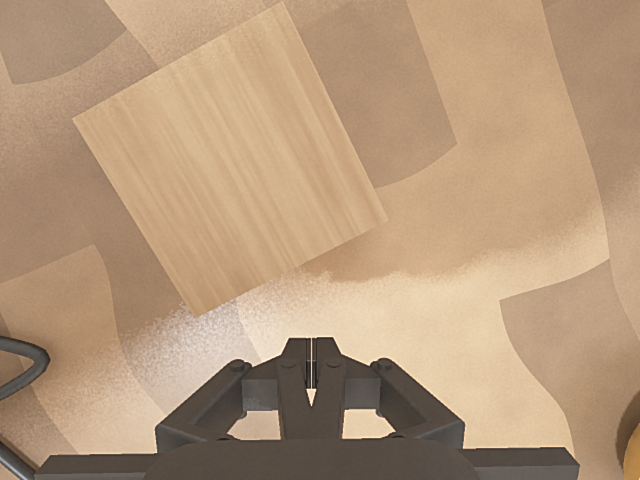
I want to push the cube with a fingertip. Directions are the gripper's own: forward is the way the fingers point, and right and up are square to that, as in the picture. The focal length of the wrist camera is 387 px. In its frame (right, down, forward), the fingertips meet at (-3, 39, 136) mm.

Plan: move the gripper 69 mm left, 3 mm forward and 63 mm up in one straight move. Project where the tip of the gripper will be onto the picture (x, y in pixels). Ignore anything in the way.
(91, 168)

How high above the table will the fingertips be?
48 mm

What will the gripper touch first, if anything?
The cube
